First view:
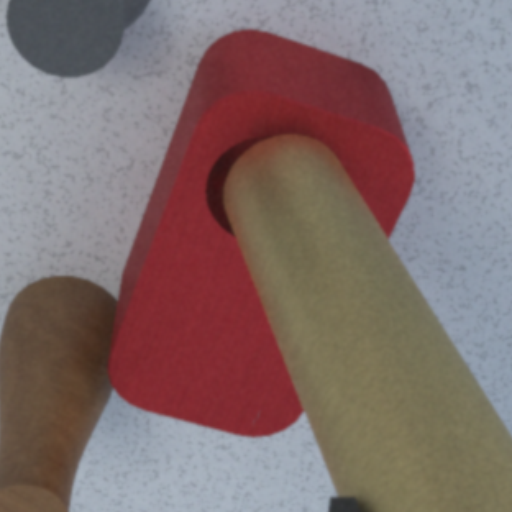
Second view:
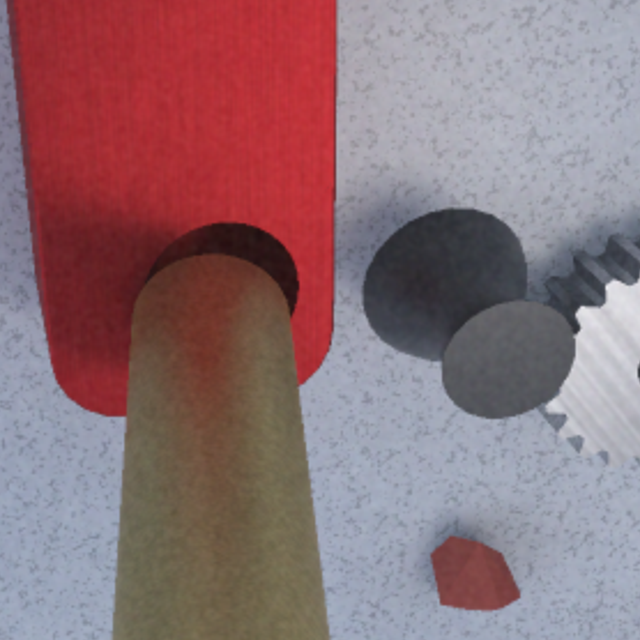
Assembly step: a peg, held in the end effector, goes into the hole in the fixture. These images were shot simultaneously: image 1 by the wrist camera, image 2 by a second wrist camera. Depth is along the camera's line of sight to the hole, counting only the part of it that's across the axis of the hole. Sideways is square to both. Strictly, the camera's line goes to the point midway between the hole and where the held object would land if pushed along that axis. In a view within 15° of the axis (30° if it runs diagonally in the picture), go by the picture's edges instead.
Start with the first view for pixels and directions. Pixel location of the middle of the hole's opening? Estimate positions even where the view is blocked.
[267, 191]
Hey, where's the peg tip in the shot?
[284, 190]
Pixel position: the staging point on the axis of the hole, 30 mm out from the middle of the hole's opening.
[272, 269]
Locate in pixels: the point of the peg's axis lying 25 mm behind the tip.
[315, 252]
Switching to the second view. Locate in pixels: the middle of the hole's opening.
[220, 295]
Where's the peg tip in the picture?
[210, 323]
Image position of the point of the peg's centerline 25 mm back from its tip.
[212, 408]
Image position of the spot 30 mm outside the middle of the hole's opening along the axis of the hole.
[260, 380]
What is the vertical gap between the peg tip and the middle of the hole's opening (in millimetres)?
3.5 mm
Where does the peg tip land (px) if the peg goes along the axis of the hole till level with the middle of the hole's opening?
[206, 314]
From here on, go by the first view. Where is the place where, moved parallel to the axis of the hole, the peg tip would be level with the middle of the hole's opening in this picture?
[283, 182]
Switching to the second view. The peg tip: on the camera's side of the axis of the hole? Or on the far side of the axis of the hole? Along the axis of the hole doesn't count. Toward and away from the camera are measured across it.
Far side
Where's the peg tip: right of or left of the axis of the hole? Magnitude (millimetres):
Left, 3.4 mm
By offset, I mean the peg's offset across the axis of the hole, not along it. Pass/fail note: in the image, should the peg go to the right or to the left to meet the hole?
To the right
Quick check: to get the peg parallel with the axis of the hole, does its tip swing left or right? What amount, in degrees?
Left, 11°
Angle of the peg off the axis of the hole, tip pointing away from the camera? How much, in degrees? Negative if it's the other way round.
-1
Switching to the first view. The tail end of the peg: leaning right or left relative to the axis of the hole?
Right
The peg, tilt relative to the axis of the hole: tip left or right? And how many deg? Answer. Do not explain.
Left, 11°
